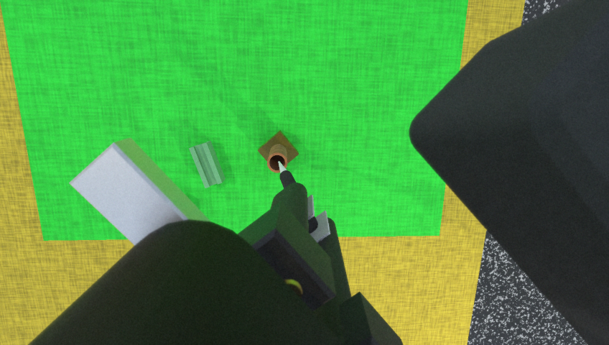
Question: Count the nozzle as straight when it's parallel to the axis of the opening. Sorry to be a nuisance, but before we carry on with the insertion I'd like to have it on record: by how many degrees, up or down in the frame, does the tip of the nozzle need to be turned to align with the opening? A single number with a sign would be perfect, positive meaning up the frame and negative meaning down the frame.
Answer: -4°

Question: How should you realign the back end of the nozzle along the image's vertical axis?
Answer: Tilt it up

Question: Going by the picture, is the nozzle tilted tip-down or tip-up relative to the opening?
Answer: tip-up

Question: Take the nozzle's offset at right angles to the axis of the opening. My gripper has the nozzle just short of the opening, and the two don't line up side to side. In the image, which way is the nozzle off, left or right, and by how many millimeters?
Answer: Right, 1 mm

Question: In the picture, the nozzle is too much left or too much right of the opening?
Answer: Too much right

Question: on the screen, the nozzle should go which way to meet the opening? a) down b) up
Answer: a

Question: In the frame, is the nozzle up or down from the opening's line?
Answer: It's up from the line in the frame.

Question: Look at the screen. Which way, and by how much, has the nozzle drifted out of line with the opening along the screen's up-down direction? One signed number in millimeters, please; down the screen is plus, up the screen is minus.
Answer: -1 mm

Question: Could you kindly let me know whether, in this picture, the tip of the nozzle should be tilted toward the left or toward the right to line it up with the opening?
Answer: The tip should be tilted toward the right.
